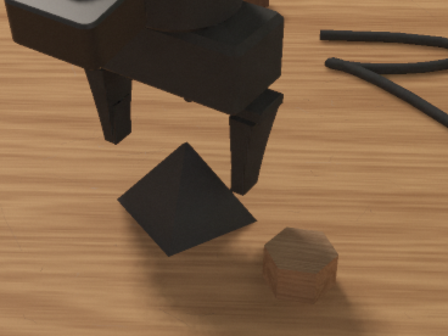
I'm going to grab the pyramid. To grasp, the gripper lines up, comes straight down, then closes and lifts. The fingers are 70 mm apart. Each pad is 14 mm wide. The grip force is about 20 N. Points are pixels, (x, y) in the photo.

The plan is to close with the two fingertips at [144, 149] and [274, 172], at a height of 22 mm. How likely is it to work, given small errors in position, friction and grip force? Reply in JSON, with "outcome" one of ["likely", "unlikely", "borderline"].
{"outcome": "unlikely"}
